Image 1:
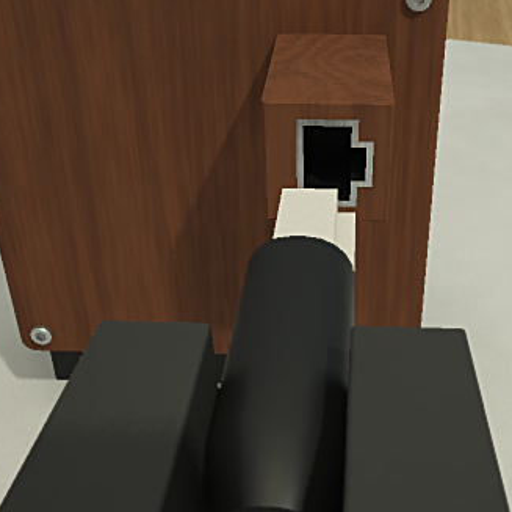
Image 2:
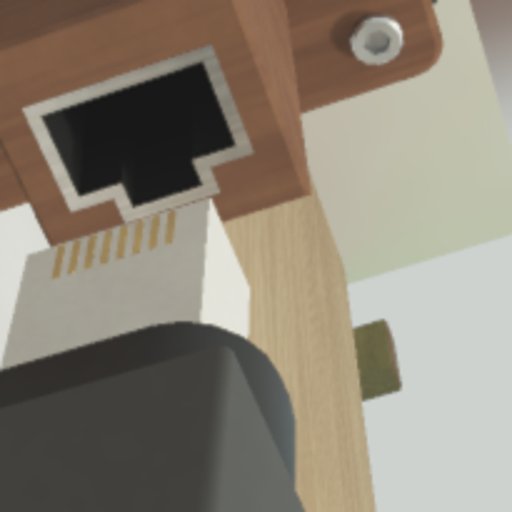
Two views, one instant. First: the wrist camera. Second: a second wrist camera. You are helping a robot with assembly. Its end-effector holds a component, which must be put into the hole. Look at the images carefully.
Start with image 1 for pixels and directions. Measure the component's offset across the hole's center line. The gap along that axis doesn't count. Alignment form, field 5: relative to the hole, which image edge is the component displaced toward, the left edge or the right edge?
Left edge

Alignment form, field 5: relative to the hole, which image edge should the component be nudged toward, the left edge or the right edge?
Right edge

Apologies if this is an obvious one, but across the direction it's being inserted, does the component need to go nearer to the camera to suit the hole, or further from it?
further

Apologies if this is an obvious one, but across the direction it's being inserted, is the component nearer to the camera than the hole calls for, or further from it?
nearer

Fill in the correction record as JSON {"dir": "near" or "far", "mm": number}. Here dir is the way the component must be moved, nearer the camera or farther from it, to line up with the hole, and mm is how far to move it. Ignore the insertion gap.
{"dir": "far", "mm": 0.8}

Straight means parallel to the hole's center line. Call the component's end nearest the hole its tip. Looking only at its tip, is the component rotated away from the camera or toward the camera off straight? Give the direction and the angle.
Toward the camera, 3°

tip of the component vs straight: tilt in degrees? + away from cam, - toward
-3°
